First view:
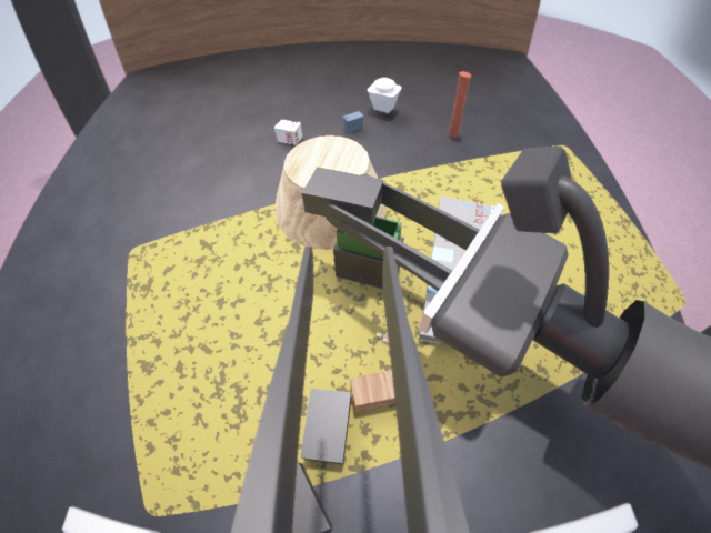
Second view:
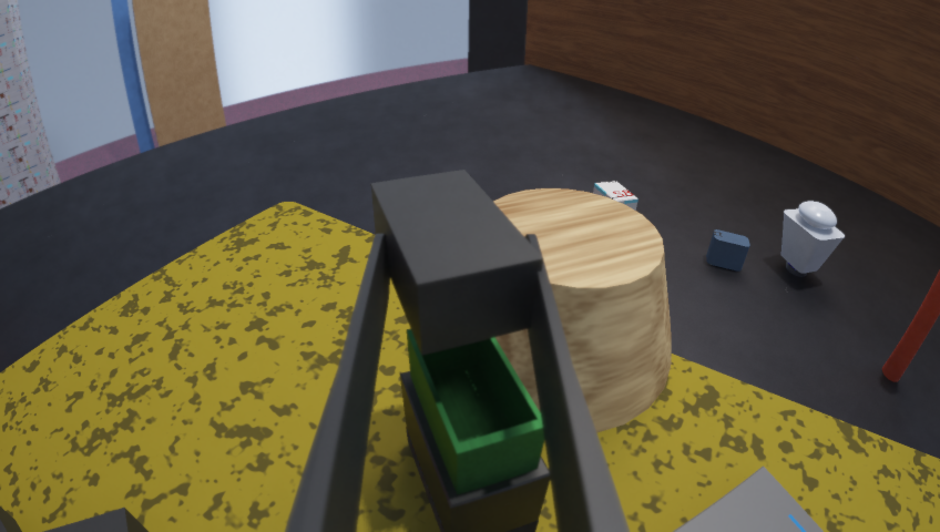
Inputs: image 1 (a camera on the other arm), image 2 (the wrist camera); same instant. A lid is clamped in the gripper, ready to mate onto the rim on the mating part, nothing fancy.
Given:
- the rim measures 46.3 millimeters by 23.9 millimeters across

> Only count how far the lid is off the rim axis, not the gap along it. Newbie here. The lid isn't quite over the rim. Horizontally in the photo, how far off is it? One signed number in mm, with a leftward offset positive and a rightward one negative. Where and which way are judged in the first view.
+19.0 mm
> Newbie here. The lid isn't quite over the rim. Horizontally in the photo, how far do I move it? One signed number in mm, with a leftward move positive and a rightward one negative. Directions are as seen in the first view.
-19.0 mm
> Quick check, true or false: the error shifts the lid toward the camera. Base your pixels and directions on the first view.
False
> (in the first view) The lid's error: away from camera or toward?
Away from the camera.
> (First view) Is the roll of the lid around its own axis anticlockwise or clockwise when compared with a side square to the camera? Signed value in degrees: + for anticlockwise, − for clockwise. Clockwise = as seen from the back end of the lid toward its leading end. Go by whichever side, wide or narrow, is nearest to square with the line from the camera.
-21
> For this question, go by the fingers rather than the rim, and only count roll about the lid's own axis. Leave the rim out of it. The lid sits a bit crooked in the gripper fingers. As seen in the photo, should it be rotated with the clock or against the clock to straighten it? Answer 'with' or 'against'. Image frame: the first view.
with
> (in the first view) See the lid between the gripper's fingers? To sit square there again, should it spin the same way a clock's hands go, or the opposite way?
It should spin the same way as a clock's hands, by 19°.
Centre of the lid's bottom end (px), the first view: (344, 205)
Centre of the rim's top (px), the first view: (369, 226)
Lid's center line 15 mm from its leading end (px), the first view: (343, 191)
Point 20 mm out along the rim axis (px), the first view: (369, 209)
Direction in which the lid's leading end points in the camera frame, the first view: [0.01, 0.55, 0.84]
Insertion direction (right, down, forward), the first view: [0.01, 0.55, 0.84]
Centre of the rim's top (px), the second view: (470, 374)
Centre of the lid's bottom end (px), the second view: (446, 281)
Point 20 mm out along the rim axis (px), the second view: (472, 318)
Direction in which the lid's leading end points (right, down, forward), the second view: [-0.02, 0.82, 0.57]
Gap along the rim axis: 17.4 mm
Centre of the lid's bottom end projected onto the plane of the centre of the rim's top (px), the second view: (447, 327)
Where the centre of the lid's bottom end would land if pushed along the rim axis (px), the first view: (344, 221)
